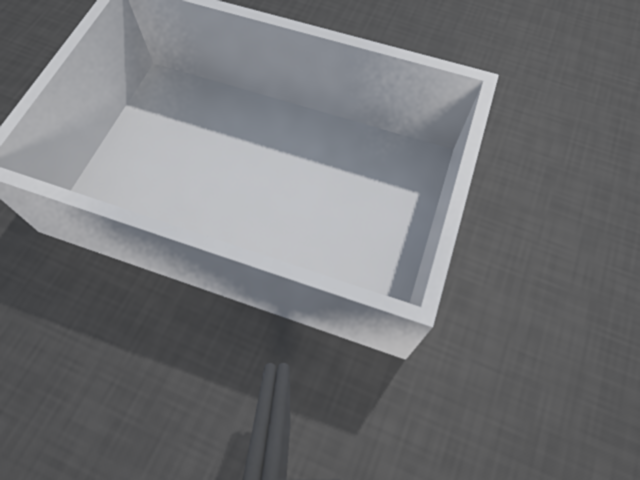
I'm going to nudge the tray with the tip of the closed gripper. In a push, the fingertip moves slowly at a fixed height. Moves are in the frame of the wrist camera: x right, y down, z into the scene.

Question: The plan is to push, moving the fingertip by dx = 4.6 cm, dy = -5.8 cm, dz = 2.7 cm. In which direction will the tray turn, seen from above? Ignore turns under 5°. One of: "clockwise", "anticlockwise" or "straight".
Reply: anticlockwise
